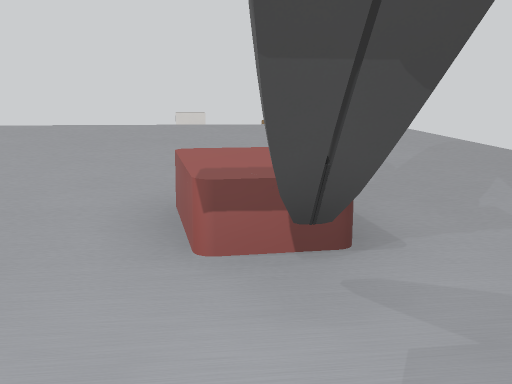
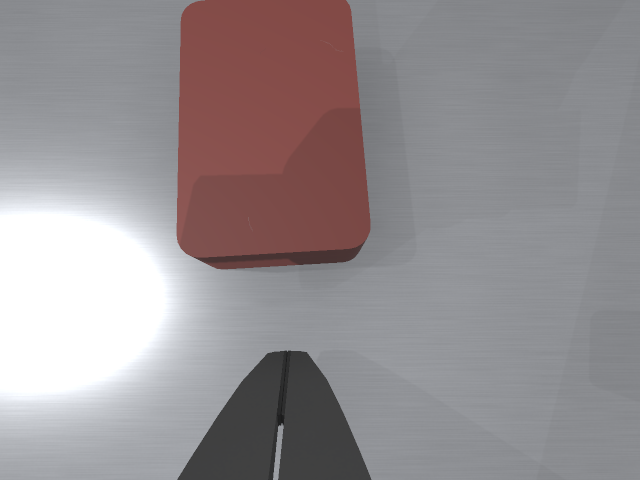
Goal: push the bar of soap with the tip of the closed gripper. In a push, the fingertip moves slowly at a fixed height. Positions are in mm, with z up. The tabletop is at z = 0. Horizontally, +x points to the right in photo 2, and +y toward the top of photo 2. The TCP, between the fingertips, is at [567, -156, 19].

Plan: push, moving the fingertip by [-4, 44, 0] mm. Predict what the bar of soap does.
It slides along with almost no turn.
